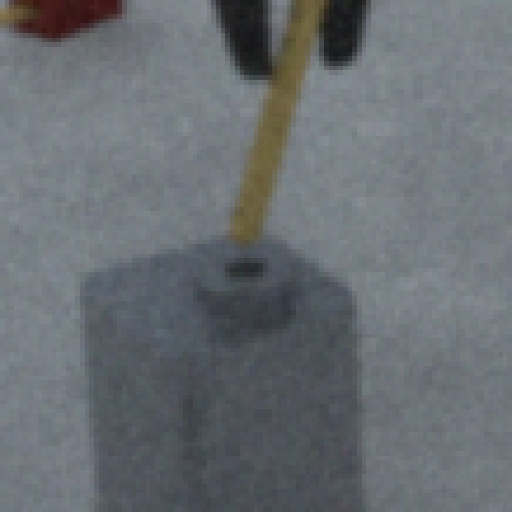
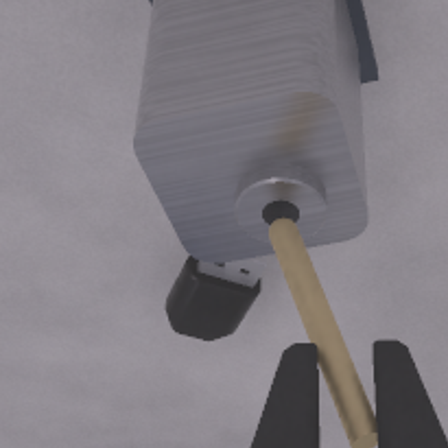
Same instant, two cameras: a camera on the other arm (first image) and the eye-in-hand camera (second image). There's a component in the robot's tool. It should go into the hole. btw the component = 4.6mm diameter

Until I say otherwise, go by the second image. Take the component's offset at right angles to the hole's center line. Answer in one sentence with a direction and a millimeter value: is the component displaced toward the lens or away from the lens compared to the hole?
It is displaced 1 mm toward the lens.
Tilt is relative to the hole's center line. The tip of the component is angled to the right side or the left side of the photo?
It is angled to the left side.
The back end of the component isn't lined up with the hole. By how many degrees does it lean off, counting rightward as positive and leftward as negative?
+17°
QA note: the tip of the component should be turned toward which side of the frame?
Right
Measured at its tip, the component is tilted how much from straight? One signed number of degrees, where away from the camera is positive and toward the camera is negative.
-3°
